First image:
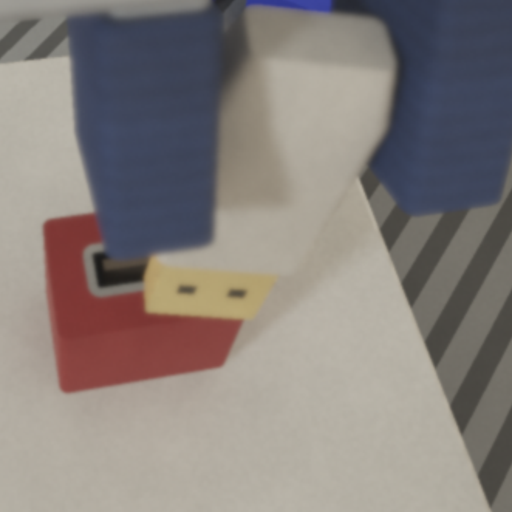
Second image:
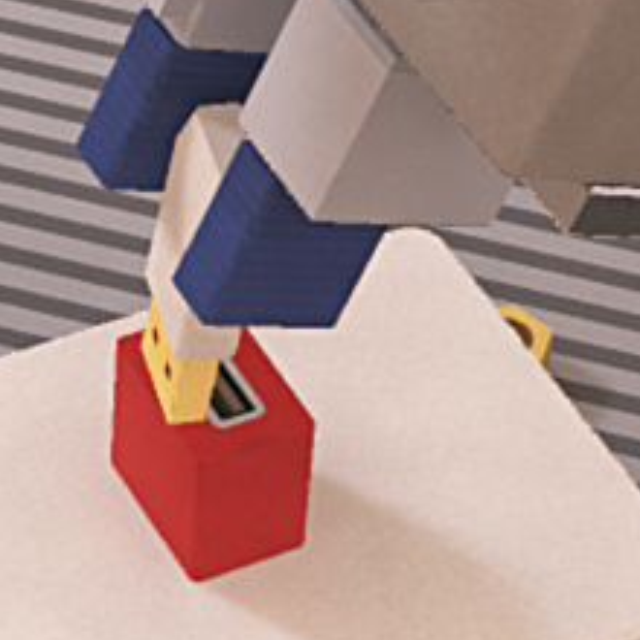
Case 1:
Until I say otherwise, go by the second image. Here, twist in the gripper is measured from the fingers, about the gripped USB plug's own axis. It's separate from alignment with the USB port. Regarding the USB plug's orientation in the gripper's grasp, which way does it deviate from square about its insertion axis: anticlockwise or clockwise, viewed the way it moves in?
Clockwise

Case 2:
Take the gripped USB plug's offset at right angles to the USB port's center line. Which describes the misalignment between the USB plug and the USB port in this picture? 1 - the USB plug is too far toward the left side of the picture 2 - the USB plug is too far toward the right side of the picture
1

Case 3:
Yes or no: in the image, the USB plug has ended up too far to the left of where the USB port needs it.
Yes

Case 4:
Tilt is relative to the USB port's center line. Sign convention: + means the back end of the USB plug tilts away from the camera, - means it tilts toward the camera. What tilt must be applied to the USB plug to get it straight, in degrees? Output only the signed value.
+4

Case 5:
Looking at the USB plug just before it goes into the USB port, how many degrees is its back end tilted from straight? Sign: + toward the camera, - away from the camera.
+4°

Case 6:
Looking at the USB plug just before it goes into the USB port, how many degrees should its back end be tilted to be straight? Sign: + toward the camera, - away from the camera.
-4°

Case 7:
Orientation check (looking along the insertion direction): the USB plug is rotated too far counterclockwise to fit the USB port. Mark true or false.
False

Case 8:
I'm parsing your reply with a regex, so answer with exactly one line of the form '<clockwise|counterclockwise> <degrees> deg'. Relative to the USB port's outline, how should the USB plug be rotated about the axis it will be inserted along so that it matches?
counterclockwise 11 deg

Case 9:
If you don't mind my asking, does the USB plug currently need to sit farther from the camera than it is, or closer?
farther

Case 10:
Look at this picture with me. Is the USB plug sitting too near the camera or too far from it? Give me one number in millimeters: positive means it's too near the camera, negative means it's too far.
+7.4 mm

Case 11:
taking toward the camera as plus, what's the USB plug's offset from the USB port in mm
+7.4 mm

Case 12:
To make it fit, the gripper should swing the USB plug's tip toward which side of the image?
Right

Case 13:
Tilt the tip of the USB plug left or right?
Right

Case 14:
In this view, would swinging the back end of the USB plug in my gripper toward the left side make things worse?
No
